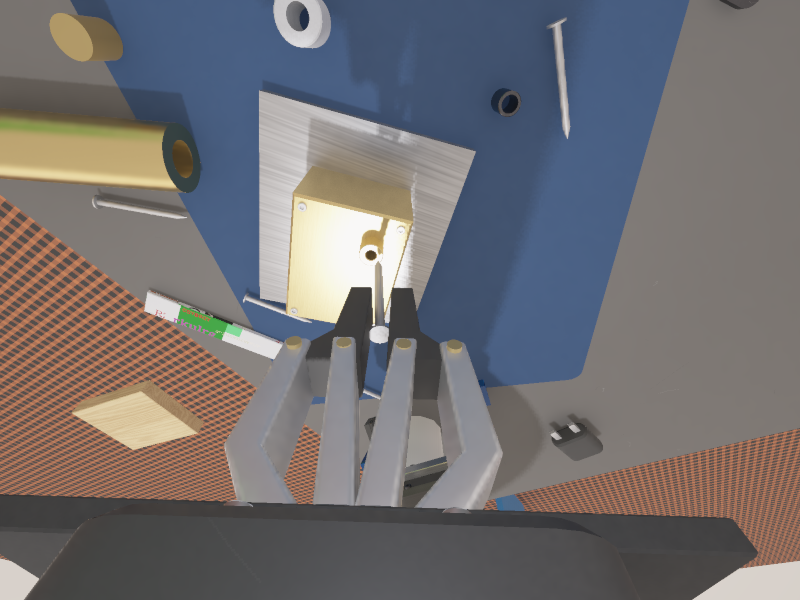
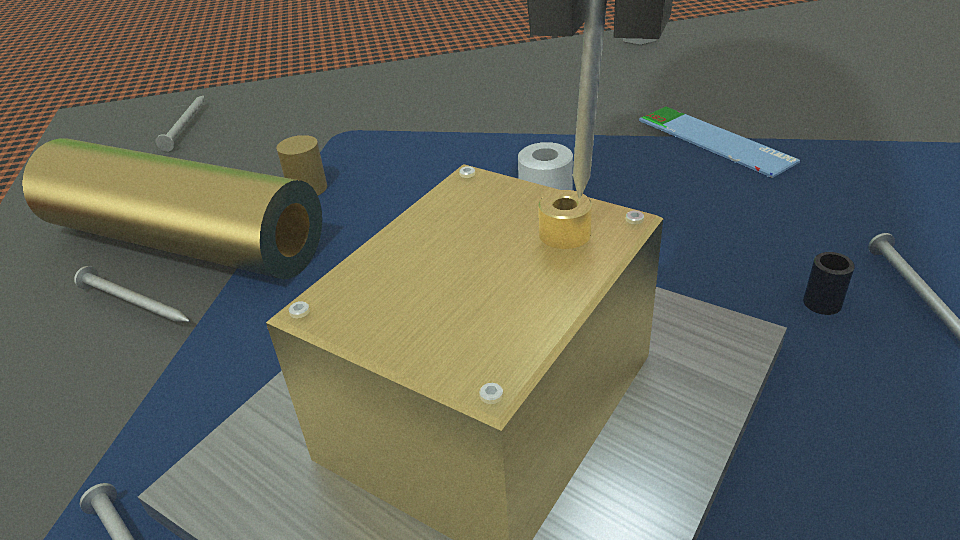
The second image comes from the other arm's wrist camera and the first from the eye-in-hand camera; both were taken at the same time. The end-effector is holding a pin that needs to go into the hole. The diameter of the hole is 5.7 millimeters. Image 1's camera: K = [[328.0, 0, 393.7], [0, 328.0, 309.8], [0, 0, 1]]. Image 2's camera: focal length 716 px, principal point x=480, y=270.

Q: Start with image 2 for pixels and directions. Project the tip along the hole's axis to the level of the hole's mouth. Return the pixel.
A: x=579, y=208

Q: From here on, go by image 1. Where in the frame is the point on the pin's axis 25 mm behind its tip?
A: x=378, y=288

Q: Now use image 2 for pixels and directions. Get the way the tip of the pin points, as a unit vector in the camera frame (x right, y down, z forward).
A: [0.01, 0.78, 0.63]

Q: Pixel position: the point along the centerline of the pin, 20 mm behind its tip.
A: x=586, y=119

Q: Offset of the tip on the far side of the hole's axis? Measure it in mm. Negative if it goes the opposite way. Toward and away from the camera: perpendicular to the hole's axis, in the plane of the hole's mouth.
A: -2

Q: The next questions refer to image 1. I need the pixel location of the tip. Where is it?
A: x=378, y=261

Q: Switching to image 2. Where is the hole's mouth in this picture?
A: x=565, y=202

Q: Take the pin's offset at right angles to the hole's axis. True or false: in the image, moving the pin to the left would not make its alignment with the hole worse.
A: True

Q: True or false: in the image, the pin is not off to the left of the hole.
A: True

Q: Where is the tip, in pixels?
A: x=579, y=197

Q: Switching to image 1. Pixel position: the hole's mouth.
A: x=370, y=255

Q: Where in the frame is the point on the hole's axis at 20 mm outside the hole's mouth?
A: x=368, y=276

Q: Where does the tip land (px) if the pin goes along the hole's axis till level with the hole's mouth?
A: x=378, y=258

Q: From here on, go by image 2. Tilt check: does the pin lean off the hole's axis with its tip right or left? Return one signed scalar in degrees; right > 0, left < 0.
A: -3

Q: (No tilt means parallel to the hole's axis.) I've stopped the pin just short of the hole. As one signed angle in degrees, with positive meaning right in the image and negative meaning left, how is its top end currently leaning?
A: 3°

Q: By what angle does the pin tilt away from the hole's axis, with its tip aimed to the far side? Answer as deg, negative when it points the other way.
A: 1
